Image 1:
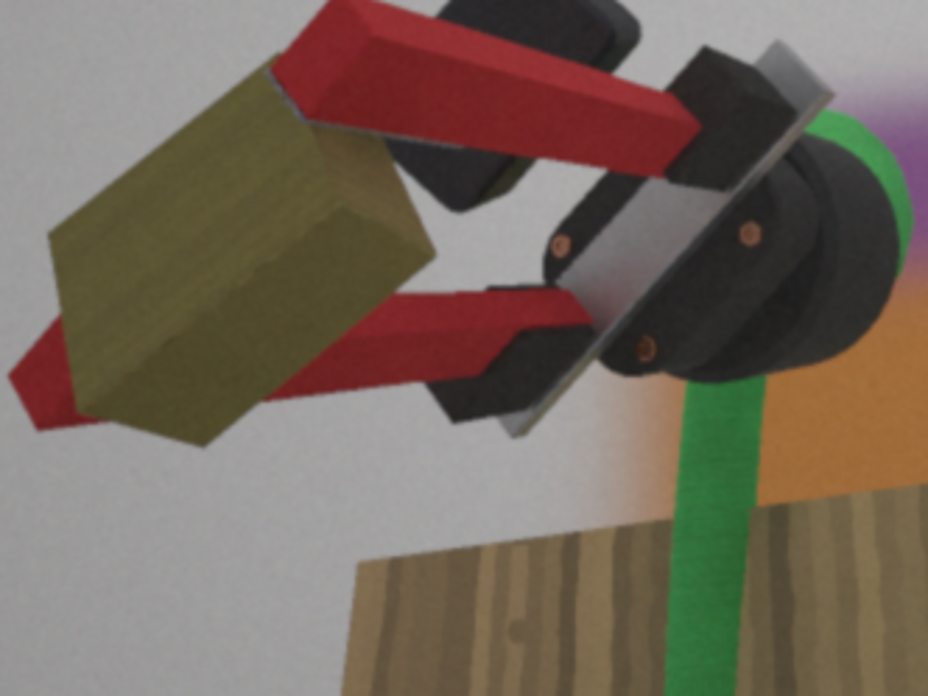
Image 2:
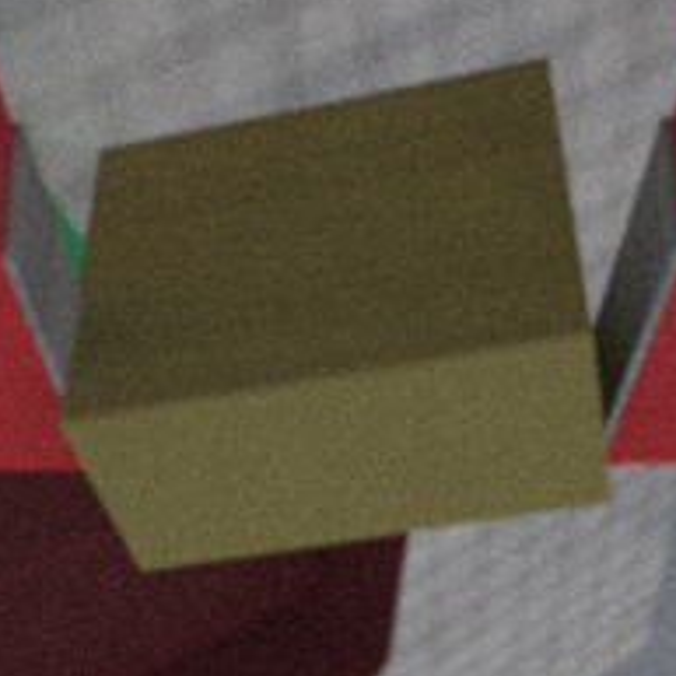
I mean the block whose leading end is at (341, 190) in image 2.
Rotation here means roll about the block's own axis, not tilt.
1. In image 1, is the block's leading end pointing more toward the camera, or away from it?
toward

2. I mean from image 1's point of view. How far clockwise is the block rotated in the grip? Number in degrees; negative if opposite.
+12

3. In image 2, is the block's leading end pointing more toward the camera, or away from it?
away
